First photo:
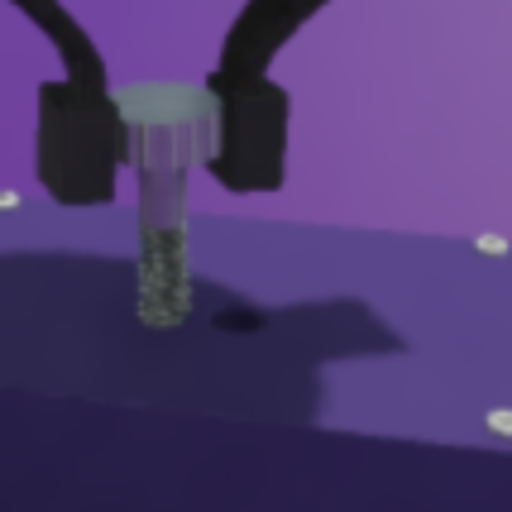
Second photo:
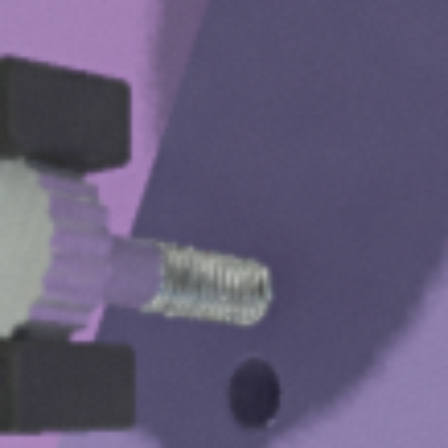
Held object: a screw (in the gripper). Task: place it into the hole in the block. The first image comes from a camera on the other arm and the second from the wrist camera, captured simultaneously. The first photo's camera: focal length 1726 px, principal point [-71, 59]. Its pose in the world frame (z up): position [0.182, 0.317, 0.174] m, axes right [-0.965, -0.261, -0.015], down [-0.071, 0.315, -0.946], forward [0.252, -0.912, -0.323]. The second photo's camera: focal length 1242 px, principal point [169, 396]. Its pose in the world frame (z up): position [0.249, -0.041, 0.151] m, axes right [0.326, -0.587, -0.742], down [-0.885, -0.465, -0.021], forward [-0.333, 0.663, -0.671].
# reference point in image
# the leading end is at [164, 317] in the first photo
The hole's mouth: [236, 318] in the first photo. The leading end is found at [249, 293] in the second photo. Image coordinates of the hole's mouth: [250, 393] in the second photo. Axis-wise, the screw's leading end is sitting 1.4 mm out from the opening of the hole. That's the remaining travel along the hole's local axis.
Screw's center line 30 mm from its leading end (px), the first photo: [161, 148]
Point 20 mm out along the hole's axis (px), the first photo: [242, 207]
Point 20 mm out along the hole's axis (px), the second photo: [127, 390]
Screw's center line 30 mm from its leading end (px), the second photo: [55, 259]
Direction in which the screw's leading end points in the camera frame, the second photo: [0.73, 0.07, 0.68]
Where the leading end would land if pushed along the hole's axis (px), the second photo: [257, 294]
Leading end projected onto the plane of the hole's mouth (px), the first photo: [164, 324]
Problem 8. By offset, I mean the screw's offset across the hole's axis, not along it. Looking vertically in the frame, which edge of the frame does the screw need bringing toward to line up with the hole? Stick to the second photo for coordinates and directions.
The bottom edge
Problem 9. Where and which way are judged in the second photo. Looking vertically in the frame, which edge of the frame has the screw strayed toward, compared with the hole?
The top edge
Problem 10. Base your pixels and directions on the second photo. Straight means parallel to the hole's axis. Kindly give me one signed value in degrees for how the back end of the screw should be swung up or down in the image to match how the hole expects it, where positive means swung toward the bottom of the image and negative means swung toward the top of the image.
+3°
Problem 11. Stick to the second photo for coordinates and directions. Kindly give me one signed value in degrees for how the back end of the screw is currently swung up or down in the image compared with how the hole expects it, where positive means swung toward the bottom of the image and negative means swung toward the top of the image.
-3°
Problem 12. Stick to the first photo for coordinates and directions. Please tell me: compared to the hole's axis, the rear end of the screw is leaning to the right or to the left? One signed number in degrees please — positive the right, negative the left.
-3
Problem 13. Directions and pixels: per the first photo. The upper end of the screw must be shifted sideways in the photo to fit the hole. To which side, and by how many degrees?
Right, 3°
